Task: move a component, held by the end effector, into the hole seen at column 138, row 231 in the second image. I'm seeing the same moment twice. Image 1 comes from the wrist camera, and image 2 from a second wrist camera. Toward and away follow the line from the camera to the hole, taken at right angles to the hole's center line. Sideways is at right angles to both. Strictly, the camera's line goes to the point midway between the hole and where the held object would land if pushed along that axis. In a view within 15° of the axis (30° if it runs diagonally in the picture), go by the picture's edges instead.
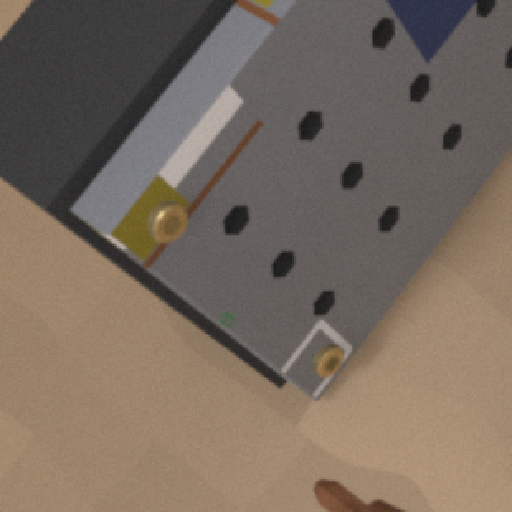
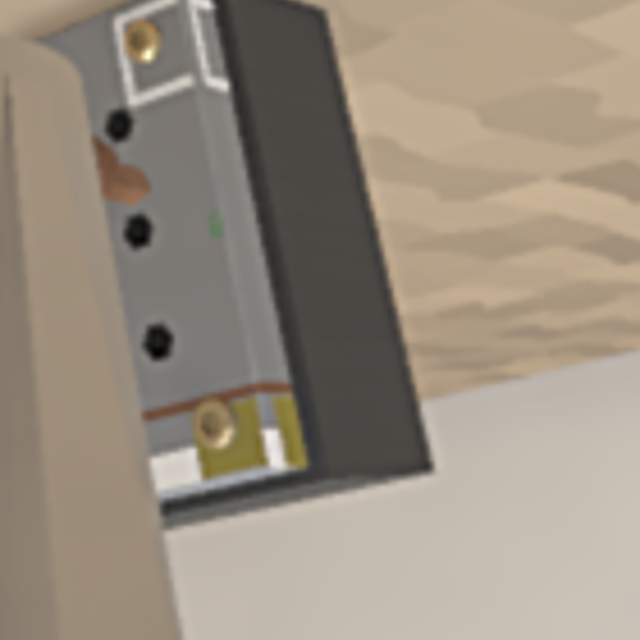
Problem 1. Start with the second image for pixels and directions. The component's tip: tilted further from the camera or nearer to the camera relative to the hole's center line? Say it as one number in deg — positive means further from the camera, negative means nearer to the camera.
0

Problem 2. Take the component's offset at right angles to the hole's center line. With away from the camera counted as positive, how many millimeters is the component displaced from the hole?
-18.9 mm

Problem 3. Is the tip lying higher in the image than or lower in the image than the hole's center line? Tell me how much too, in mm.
higher, 4.2 mm

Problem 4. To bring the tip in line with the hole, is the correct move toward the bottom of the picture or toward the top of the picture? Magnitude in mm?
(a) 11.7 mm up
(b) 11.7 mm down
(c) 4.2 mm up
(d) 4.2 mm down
d
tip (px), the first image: (318, 484)
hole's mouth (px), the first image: (283, 264)
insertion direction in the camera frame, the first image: [-0.74, -0.49, 0.46]
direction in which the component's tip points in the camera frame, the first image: [-0.74, -0.52, 0.42]
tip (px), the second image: (143, 188)
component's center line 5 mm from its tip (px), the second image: (111, 180)
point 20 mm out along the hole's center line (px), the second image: (21, 216)
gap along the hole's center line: 26.0 mm
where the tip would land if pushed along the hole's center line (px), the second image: (290, 211)
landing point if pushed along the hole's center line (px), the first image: (177, 375)

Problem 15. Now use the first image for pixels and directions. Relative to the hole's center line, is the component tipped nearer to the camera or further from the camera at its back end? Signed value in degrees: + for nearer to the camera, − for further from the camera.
-3

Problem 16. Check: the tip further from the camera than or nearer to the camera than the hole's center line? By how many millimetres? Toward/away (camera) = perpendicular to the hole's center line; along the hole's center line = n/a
nearer, 3.7 mm

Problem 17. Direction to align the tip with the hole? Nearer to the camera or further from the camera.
further
